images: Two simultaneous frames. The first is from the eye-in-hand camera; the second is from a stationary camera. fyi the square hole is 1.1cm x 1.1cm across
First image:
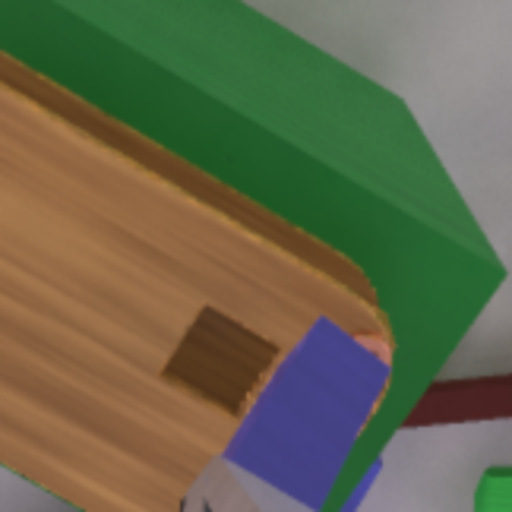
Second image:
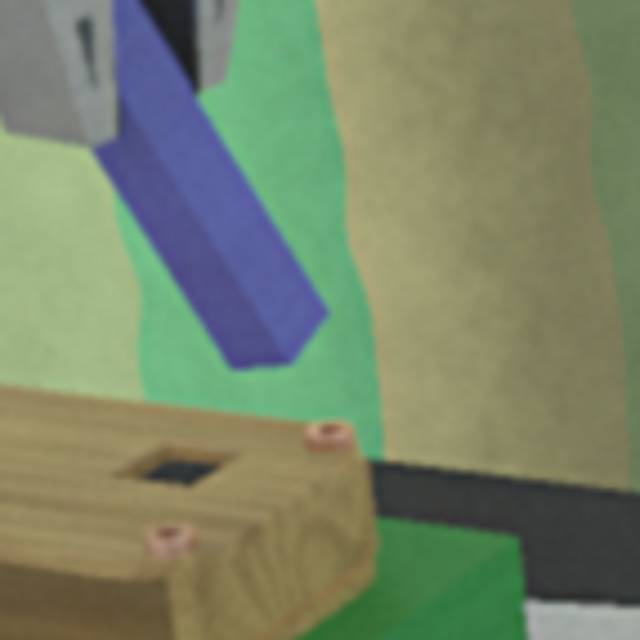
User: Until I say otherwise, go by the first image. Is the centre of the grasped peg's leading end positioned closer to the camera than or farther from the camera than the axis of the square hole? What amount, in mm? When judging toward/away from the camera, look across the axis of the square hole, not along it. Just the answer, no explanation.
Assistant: Closer, 4 mm
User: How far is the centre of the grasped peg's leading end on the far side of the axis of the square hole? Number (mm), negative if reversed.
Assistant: -4
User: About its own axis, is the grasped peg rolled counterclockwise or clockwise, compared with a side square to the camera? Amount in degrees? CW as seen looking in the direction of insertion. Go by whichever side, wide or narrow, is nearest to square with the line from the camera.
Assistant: Clockwise, 9°
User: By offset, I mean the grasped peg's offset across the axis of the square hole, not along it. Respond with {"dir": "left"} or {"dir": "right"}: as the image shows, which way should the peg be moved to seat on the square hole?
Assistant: {"dir": "left"}
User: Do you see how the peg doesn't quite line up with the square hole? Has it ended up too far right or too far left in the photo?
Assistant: It's ended up too far right.
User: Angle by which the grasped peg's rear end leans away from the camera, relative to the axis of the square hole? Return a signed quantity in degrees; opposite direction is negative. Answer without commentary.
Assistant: +11
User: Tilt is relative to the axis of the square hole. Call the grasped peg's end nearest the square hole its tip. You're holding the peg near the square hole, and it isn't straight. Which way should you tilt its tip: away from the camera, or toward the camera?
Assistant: away
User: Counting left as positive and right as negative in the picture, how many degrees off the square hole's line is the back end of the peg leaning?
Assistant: 21°
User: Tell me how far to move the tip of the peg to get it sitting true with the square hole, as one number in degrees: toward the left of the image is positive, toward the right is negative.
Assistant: 21°
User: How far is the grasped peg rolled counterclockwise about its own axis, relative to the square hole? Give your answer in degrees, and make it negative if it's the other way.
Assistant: -2
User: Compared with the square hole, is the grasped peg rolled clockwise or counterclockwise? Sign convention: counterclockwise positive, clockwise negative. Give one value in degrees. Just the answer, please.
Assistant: -2
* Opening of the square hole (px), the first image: (220, 362)
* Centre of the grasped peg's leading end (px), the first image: (334, 366)
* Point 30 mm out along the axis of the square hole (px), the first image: (212, 480)
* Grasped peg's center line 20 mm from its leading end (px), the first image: (272, 473)
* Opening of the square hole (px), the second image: (179, 463)
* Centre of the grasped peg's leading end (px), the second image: (281, 342)
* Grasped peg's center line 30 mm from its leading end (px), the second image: (155, 142)
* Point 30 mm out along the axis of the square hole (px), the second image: (145, 220)
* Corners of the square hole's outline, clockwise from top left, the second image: (113, 475), (168, 441), (243, 451), (190, 485)
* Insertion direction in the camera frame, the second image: [0.12, 0.92, 0.36]
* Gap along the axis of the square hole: 12 mm
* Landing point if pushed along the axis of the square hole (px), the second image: (293, 437)
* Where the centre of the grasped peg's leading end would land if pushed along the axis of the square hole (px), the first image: (328, 328)
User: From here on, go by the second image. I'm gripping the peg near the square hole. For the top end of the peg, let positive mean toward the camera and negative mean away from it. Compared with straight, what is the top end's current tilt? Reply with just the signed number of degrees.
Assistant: 9
